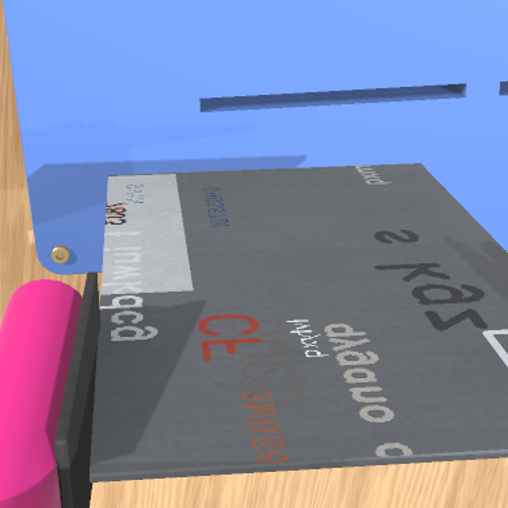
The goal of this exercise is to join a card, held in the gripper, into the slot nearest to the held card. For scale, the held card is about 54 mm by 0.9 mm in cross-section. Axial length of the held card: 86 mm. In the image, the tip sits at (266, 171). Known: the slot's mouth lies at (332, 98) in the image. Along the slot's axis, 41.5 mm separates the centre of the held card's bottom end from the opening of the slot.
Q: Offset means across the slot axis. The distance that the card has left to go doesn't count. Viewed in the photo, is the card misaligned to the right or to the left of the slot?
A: Left
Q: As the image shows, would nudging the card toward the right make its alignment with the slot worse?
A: No
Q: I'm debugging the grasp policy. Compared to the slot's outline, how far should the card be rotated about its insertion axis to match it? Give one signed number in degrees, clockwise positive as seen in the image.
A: -2°
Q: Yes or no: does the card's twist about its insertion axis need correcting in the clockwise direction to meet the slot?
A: No
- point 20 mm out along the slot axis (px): (345, 127)
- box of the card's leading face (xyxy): [116, 163, 412, 179]
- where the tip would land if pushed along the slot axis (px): (254, 102)
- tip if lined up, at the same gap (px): (362, 165)
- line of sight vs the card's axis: 19 deg
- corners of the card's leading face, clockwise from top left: (116, 174), (412, 163), (412, 168), (116, 179)
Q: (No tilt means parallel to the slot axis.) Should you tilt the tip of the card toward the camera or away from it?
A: toward
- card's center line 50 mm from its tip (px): (320, 292)
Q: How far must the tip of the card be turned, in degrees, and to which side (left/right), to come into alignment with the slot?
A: 5 degrees, right
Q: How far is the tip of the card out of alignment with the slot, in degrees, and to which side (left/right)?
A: 5 degrees, left
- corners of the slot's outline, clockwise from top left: (199, 98), (466, 83), (465, 97), (200, 112)
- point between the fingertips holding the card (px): (341, 327)
